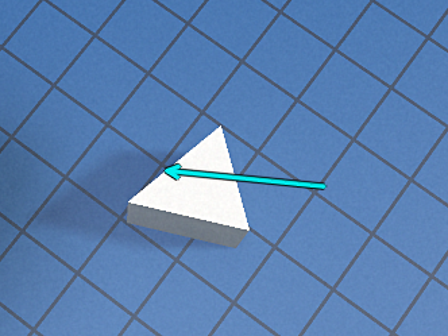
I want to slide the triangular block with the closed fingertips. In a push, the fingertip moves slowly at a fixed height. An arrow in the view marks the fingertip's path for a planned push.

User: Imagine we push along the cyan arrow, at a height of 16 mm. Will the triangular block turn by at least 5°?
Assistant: Yes

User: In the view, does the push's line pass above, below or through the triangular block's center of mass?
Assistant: Above it

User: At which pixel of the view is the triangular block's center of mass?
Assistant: [195, 197]

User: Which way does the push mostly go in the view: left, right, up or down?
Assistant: left

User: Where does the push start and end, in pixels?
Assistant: From [323, 186] to [167, 170]
